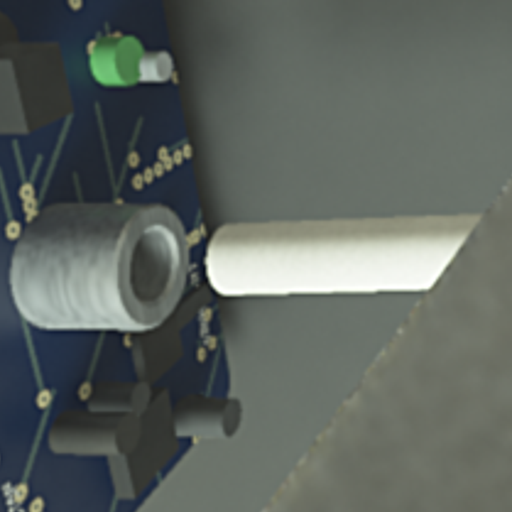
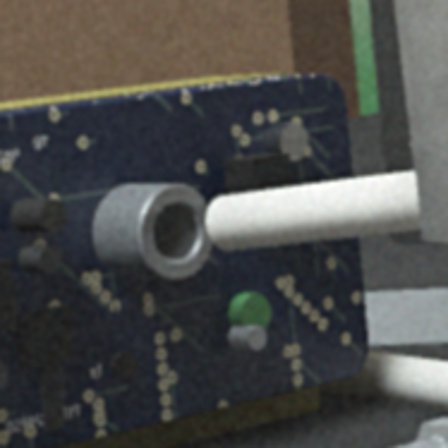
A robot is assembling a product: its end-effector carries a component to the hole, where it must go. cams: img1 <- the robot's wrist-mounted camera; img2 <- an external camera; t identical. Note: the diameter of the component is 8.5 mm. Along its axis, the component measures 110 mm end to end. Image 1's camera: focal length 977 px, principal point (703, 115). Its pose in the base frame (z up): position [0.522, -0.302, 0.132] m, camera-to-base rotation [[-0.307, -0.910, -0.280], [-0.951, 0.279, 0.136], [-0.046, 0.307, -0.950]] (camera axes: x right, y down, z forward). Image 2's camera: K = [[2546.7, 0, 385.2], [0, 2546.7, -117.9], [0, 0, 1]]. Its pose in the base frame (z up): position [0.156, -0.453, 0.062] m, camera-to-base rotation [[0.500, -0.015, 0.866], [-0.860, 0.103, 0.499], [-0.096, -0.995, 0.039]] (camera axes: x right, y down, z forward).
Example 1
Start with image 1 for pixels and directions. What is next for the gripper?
Tilt the component's tail end 2° down in the image and 6° away from the camera, pivoting on its tip. Move the component 1 mm down in the image and 2 mm away from the camera. Then slide it straight in.
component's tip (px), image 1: (229, 258)
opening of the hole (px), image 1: (154, 266)
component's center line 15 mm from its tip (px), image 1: (344, 254)
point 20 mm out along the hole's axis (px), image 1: (312, 267)
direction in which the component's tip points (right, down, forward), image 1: [-0.99, 0.05, 0.14]
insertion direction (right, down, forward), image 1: [-1.00, 0.00, 0.05]
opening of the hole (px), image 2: (177, 232)
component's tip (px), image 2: (226, 223)
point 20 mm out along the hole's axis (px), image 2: (257, 233)
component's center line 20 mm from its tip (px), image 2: (315, 212)
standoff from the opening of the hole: 10 mm
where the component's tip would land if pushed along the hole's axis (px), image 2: (185, 223)
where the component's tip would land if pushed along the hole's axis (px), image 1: (146, 257)
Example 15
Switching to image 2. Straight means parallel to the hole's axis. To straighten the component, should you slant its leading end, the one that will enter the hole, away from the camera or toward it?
away
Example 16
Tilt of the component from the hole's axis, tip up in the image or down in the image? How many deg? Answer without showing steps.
5° down
